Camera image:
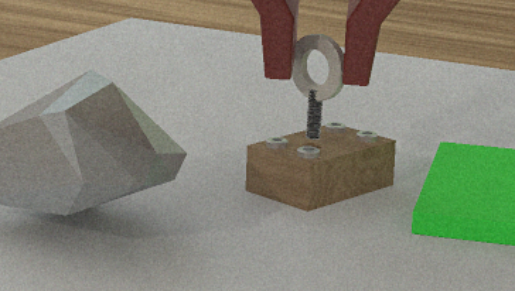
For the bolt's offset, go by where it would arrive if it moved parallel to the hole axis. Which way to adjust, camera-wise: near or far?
Far.
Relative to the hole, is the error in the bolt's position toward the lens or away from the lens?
Toward the lens
